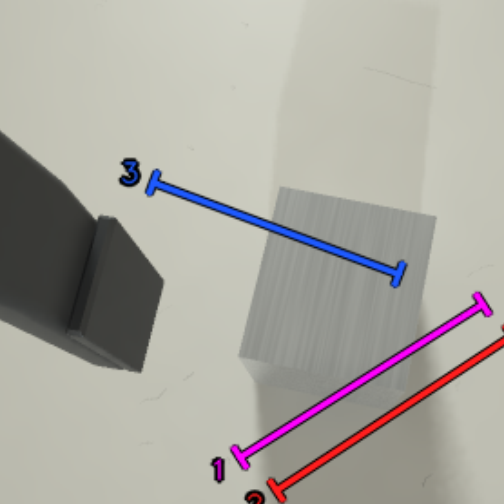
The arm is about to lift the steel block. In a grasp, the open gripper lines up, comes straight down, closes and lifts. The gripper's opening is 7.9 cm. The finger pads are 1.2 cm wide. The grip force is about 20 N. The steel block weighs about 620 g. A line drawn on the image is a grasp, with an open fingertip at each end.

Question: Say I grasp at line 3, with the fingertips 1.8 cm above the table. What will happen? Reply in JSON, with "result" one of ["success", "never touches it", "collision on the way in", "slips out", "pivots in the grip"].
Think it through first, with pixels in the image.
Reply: Open fingertips: (153, 182) and (398, 274)
Way in: a finger hits the steel block at (417, 227).
Answer: {"result": "collision on the way in"}
